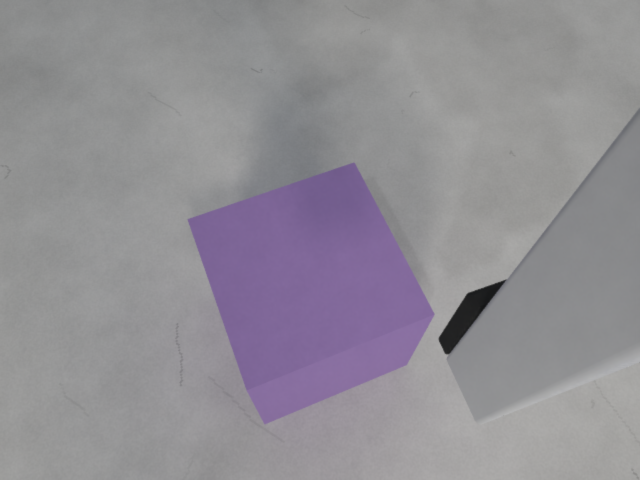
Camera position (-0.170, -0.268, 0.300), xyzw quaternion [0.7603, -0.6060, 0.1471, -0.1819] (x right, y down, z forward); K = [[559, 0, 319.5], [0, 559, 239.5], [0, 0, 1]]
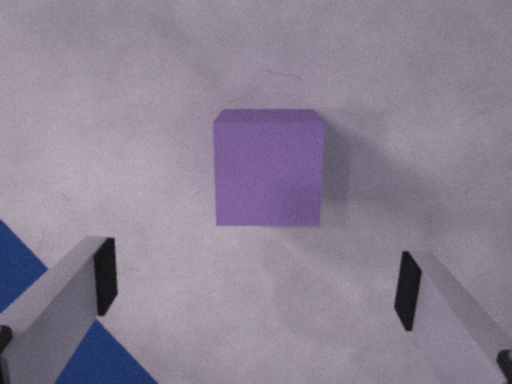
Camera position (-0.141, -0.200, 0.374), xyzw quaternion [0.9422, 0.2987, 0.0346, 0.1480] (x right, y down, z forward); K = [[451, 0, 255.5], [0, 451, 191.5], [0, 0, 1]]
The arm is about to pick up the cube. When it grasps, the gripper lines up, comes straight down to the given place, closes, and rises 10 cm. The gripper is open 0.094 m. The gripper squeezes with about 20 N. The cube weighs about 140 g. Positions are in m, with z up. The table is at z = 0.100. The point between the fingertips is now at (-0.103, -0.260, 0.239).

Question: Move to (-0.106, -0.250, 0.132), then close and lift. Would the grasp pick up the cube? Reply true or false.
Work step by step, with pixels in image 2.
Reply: Open fingertips: (181, 162) and (351, 169)
Their height above the table: 0.032 m
Way in: clear.
The fingers overlap it by 0.022 m from their tips.
Width at the pads: 0.054 m
Once gripped, the pads press on it head-on.
Weight: about 140 g
Center of mass: (267, 163), 0.001 m horizontally from the middle of where it's gripped
The pads can hold that.
Answer: true
